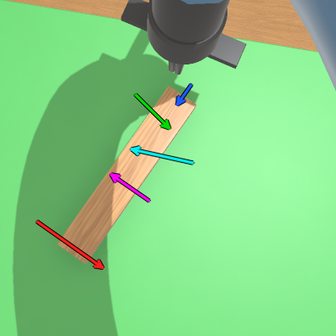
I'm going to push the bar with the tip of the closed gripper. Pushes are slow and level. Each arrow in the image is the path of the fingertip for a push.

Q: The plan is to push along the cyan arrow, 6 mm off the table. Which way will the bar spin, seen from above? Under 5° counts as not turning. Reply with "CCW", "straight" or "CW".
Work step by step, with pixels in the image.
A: The push goes from (192, 162) to (131, 149).
In the image, it goes mostly left.
The center of mass is at (128, 174).
The push's line passes above the center of mass.
Pushing left, above the center of mass, turns it counterclockwise.
Answer: CCW
